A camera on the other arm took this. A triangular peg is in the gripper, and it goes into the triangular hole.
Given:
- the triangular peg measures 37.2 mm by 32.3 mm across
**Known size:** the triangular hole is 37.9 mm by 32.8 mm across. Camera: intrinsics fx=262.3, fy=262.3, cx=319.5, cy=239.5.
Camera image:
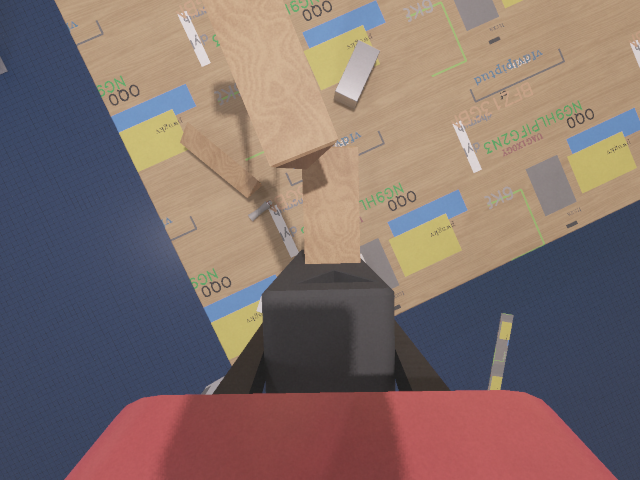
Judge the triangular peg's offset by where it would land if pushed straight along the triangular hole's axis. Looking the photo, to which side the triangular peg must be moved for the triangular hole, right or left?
Right
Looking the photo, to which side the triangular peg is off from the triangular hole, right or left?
Left
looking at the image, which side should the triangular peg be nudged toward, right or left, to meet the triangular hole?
right
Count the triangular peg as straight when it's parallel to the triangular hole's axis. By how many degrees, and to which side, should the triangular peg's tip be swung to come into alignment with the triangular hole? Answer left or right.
20.5 degrees, left
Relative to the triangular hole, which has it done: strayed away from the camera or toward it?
away
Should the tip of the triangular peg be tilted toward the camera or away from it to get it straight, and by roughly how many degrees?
Away from the camera, 1.7°
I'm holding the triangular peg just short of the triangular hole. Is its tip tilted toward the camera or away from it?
Toward the camera.
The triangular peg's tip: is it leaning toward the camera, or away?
toward
